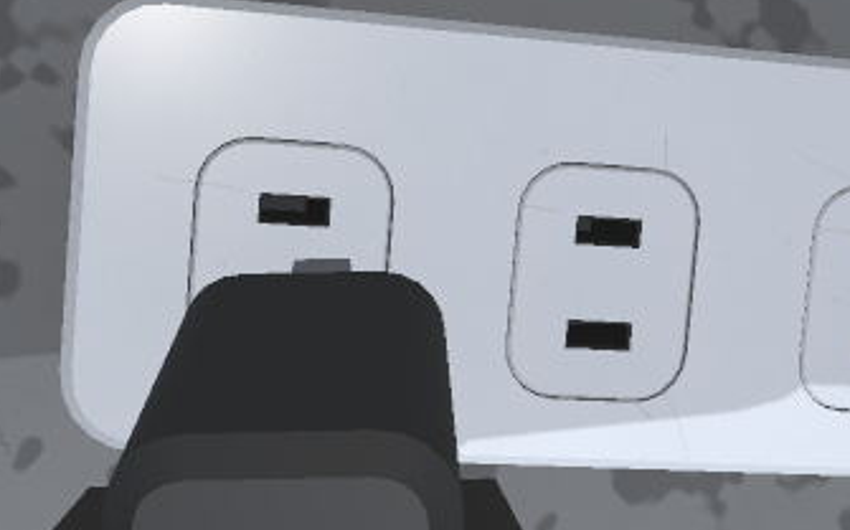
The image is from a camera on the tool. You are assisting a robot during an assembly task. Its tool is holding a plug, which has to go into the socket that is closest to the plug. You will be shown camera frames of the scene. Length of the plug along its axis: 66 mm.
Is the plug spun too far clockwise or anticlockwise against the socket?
anticlockwise
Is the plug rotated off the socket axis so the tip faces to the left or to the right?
Right
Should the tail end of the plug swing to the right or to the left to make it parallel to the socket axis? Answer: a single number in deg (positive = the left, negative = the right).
-11
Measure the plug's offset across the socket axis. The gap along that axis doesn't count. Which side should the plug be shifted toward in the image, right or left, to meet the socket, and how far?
Left, 3.3 mm
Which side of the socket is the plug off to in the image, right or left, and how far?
Right, 3.3 mm
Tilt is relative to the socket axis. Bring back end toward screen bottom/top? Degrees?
Toward screen top, 9°
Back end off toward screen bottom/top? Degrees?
Toward screen bottom, 9°
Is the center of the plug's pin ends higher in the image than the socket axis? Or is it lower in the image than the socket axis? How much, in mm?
Lower, 5.7 mm
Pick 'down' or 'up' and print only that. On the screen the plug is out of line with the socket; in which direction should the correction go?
up
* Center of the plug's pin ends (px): (324, 318)
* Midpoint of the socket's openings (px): (290, 264)
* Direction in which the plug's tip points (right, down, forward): [-0.02, -0.26, 0.97]
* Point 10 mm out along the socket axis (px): (301, 275)
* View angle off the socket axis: 10 deg
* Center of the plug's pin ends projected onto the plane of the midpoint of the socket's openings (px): (318, 312)
